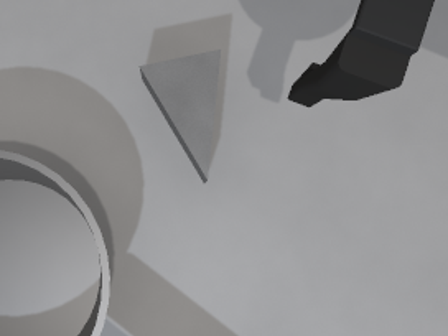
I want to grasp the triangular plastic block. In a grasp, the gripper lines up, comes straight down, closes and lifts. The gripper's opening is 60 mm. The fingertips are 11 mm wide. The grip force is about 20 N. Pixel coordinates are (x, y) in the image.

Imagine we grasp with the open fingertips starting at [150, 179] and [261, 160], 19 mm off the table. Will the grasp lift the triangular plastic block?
Yes.
